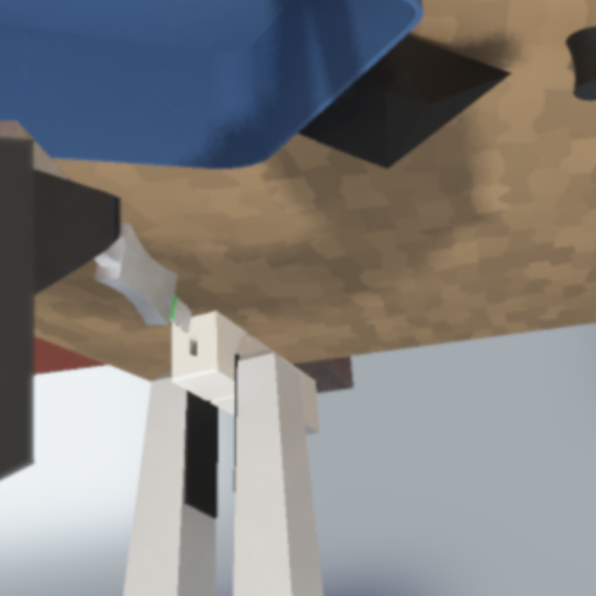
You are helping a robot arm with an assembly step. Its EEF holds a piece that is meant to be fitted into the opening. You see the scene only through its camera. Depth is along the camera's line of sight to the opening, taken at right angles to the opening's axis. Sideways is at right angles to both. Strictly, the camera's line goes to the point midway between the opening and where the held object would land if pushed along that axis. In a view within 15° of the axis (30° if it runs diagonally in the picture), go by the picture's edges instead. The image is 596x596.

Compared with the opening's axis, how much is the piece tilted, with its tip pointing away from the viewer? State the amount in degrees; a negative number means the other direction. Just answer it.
+7
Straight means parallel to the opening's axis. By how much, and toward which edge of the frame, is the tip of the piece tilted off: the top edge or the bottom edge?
5° toward the bottom edge
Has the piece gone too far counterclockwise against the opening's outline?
No
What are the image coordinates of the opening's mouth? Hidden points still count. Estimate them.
(193, 345)
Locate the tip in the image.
(187, 324)
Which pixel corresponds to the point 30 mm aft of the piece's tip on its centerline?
(117, 256)
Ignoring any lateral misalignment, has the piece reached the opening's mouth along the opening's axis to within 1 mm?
no
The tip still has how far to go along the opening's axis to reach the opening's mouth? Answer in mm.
4 mm
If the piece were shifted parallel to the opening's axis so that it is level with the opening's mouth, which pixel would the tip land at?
(199, 331)
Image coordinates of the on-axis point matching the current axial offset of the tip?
(181, 338)
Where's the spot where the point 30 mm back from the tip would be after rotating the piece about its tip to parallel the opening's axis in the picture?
(86, 258)
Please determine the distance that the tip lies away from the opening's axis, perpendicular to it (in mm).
3 mm
